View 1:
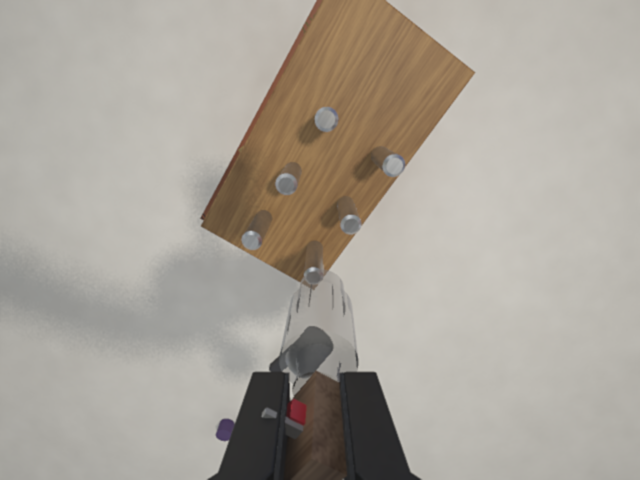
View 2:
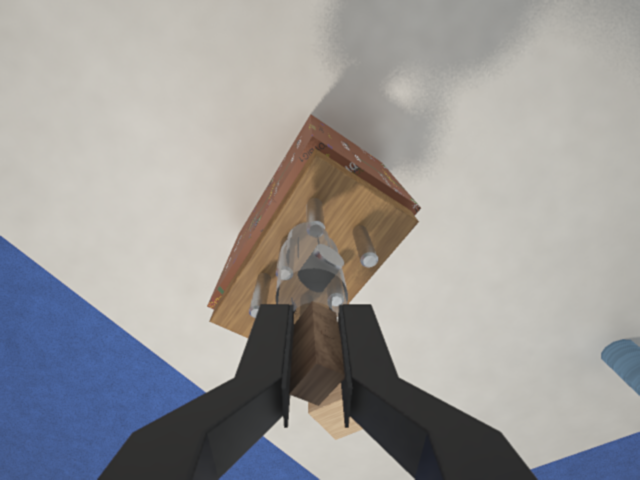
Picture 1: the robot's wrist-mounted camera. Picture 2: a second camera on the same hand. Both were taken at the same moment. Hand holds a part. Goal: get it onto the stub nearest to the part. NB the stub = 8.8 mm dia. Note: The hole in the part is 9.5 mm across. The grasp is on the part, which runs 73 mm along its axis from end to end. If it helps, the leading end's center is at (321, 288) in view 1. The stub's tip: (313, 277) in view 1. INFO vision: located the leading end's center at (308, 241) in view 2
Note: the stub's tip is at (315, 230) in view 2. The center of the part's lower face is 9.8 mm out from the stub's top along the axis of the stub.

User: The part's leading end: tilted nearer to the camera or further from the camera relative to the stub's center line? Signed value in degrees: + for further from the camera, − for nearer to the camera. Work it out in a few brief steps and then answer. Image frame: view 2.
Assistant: Leading end at (308, 241)
50 mm back along its center line: (313, 318)
If it were straight, that would be at (308, 320)
The difference has a component of 1.2 px nearer to the camera
At about 2.6 px/mm, that's 1.2 / 2.6 = 0.5 mm
Its back end leans asin(0.5 / 50) = 1° that way, so its leading end points further from the camera
Final answer: 1

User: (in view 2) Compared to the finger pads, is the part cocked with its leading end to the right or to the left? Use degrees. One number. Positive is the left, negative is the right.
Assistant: 3

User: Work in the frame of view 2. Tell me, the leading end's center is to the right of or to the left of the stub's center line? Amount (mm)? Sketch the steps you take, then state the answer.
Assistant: Leading end at (308, 241), stub at (315, 230)
Gap along the axis ≈ 9.8 mm
Pushed straight on, it lands at (308, 231)
Its miss has a component of 7.8 px to the left
Scale that way ≈ 2.14 px/mm
Offset = 7.8 / 2.14 = 3.6 mm
Final answer: Left, 3.6 mm

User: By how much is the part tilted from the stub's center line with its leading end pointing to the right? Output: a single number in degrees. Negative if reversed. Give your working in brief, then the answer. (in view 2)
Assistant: Leading end at (308, 241)
50 mm back along its center line: (313, 318)
If it were straight, that would be at (308, 320)
The difference has a component of 4.6 px to the right
At about 3.37 px/mm, that's 4.6 / 3.37 = 1.4 mm
Its back end leans asin(1.4 / 50) = 2° that way, so its leading end points to the left
Final answer: -2
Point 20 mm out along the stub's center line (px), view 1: (312, 303)
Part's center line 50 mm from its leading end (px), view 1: (317, 388)
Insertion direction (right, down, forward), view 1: [0.02, -0.36, 0.93]
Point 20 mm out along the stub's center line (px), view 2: (317, 252)
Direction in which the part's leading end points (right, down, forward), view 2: [-0.05, -0.44, 0.90]
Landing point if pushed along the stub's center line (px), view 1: (321, 277)
